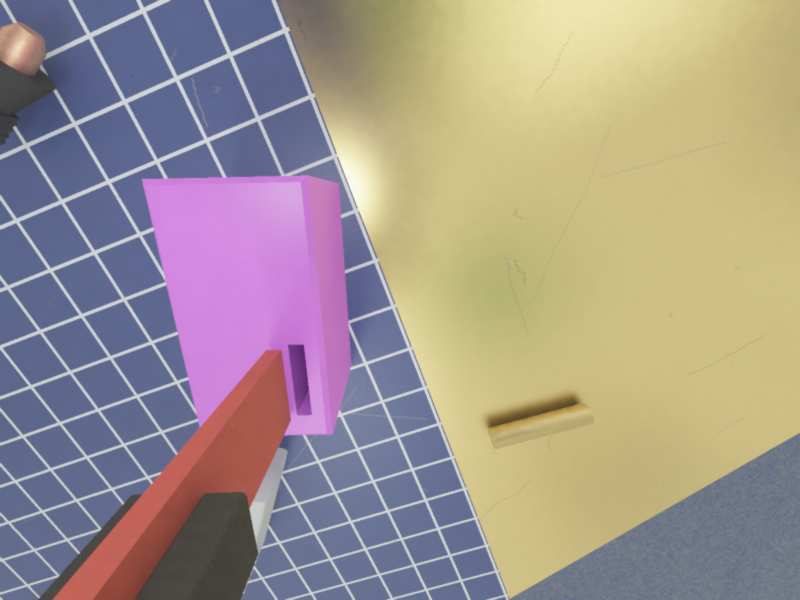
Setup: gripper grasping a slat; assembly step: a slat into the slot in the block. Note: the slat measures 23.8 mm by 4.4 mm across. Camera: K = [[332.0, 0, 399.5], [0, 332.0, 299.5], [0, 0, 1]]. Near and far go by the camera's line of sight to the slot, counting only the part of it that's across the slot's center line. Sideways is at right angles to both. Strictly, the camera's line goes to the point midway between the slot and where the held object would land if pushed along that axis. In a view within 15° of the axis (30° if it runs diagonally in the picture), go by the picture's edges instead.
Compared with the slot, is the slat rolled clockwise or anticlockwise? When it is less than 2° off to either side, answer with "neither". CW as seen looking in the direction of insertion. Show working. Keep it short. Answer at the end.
Across its tip, its midline runs from (272, 386) to (286, 385)
Matched to the slot, that would run from (272, 386) to (286, 385)
So it's rolled about 0°
So: neither

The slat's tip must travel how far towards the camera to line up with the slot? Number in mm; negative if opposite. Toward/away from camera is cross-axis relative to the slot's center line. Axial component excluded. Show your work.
Tip at (279, 385), slot at (300, 381)
Gap along the axis ≈ 1.6 mm
Pushed straight in, it lands at (281, 383)
Its miss has a component of 10.4 px further from the camera
Scale that way ≈ 2.9 px/mm
Offset = 10.4 / 2.9 = 3.6 mm
So: 3.6

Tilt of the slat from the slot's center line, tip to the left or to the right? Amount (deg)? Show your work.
Tip at (279, 385)
30 mm back along its center line: (232, 461)
If it were straight, that would be at (231, 462)
The difference has a component of 0.6 px to the right
At about 4.84 px/mm, that's 0.6 / 4.84 = 0.1 mm
Its back end leans asin(0.1 / 30) = 0° that way
So: 0°

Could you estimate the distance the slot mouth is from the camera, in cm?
10.8 cm

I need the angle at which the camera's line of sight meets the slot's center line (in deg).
34
